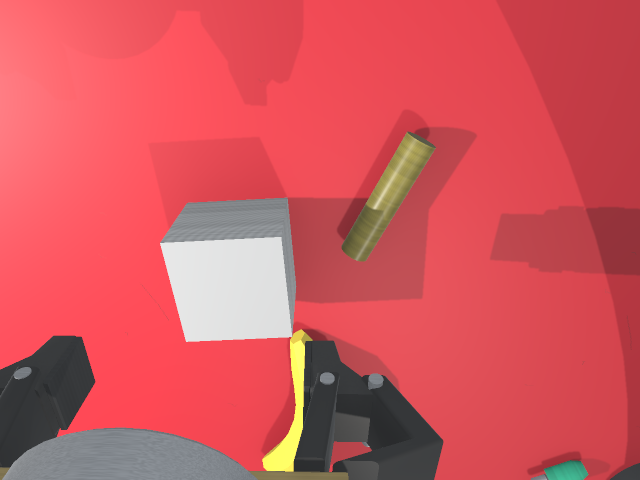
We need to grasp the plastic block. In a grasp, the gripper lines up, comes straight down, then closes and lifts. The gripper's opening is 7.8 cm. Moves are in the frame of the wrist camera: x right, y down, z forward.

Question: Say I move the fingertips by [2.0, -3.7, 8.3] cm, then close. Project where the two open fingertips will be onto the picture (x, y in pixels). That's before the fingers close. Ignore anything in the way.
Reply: [205, 251] and [345, 255]

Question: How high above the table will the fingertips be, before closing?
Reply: 2.0 cm

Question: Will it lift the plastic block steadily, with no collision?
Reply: No.
